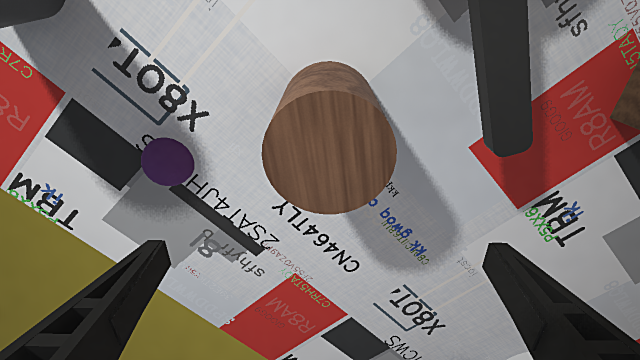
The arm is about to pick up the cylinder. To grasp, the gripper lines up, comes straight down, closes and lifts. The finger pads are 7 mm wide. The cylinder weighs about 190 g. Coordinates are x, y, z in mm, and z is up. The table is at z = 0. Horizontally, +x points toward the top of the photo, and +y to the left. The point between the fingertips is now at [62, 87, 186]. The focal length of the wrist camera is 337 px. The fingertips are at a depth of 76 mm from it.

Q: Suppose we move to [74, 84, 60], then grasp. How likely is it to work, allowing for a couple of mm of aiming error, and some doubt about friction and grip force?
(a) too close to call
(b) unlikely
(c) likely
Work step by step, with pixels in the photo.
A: Open fingertips: [265, 82] and [397, 82]
Their height above the table: 60 mm
Way in: clear.
The fingers overlap it by 27 mm from their tips.
They meet a corner or a slope.
That's too steep for friction to hold.
Answer: b

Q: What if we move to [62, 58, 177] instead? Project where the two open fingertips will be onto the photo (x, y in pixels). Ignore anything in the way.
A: [299, 229] and [588, 231]

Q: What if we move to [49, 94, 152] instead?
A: [198, 215] and [412, 217]

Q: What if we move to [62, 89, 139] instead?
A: [219, 164] and [423, 165]

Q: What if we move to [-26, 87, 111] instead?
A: [259, 288] and [390, 289]
